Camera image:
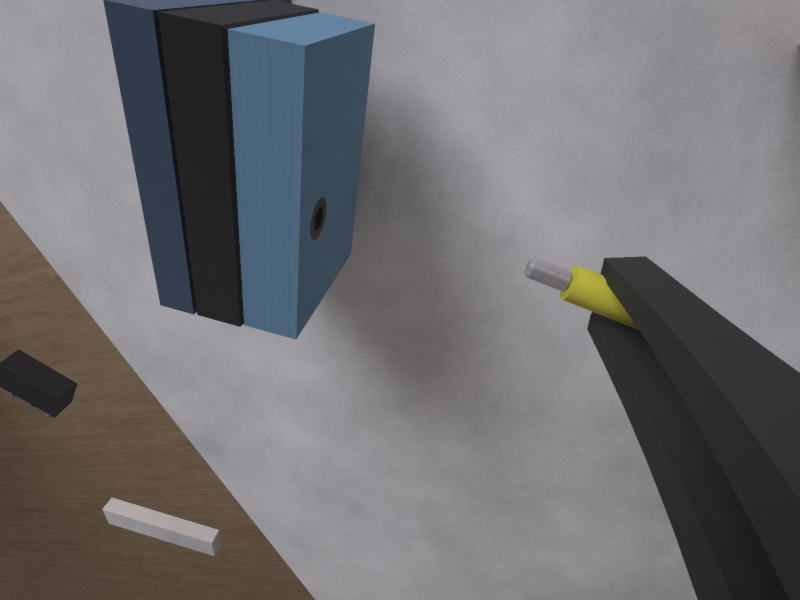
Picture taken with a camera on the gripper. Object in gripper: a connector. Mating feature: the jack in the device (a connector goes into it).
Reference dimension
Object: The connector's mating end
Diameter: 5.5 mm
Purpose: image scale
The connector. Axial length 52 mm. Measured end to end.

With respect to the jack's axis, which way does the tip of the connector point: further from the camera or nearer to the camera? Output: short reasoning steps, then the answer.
Tip at (527, 266)
20 mm back along its center line: (603, 295)
If it were straight, that would be at (608, 286)
The difference has a component of 1.6 px further from the camera
At about 1.3 px/mm, that's 1.6 / 1.3 = 1.2 mm
Its tail end leans asin(1.2 / 20) = 3° that way, so its tip points nearer to the camera
So: Nearer

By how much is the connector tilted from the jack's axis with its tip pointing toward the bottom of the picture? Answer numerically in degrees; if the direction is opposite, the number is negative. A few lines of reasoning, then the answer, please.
Tip at (527, 266)
20 mm back along its center line: (603, 295)
If it were straight, that would be at (608, 286)
The difference has a component of 10.7 px toward the bottom of the picture
At about 4.11 px/mm, that's 10.7 / 4.11 = 2.6 mm
Its tail end leans asin(2.6 / 20) = 7° that way, so its tip points toward the top of the picture
So: -7

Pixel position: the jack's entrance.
(318, 218)

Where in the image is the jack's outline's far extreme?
(322, 219)

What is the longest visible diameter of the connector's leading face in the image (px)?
16 px

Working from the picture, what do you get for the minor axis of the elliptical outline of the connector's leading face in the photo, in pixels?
3 px

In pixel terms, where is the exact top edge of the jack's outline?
(321, 206)

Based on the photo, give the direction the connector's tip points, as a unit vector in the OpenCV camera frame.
[-0.93, -0.37, 0.01]

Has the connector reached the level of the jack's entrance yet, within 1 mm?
No

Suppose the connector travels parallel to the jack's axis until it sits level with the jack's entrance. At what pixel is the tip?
(321, 214)
